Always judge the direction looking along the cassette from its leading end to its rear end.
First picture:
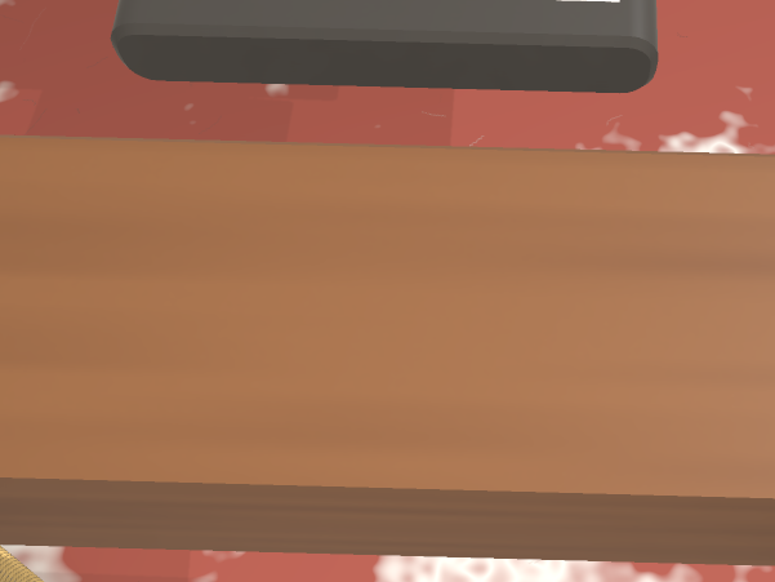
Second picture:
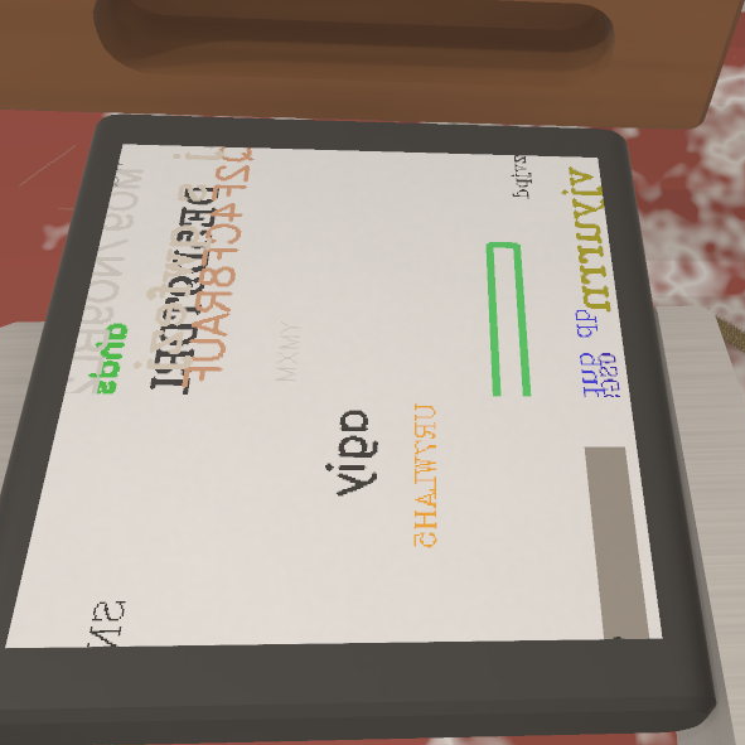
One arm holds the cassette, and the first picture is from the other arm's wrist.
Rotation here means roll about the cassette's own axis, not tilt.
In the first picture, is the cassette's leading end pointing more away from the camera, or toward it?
Toward
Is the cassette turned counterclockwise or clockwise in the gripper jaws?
Counterclockwise
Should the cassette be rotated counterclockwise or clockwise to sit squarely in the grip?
Clockwise
